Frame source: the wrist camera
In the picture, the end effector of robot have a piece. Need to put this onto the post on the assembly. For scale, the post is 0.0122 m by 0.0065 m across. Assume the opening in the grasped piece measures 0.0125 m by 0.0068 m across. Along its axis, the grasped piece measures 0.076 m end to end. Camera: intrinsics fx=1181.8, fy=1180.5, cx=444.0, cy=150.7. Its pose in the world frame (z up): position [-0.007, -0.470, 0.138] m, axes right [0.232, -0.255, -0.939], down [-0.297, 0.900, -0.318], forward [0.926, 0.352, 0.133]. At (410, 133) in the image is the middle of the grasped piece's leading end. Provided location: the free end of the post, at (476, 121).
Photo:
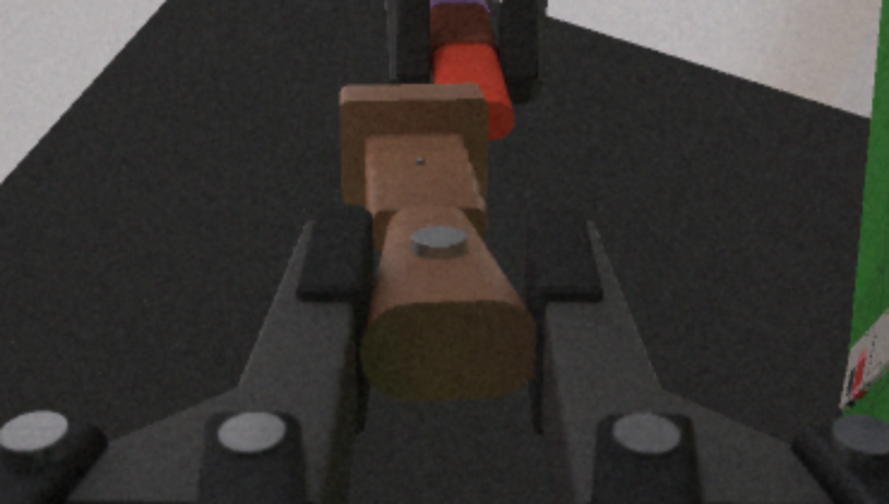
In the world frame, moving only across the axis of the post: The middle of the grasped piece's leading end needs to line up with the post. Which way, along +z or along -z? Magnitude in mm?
10.2 mm -z

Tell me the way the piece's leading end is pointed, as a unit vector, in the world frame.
[0.95, 0.11, 0.29]

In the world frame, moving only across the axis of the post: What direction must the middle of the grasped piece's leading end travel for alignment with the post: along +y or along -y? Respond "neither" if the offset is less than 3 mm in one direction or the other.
neither

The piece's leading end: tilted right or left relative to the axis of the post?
left

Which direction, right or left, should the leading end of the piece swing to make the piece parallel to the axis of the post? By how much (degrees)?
2.6° right

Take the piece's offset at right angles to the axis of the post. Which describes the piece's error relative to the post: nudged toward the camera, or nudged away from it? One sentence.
It's nudged toward the camera.

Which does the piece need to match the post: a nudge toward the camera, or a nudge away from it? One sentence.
It needs a nudge away from the camera.

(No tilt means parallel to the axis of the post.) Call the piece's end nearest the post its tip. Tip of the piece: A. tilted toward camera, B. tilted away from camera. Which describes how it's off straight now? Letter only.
B

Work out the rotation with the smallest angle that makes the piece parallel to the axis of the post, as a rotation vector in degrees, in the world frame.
[2, 0, -6]

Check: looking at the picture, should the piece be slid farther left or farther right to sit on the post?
Farther right

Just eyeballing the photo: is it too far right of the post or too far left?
It's too far left.

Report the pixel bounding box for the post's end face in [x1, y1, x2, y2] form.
[439, 101, 514, 140]

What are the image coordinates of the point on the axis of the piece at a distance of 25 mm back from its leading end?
(420, 182)

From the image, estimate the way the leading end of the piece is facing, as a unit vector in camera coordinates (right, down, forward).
[-0.08, -0.27, 0.96]

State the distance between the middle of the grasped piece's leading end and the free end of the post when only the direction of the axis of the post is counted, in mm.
8.6

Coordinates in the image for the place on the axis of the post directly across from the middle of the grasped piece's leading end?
(480, 140)

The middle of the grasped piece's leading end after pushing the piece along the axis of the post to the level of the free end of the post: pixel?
(410, 114)
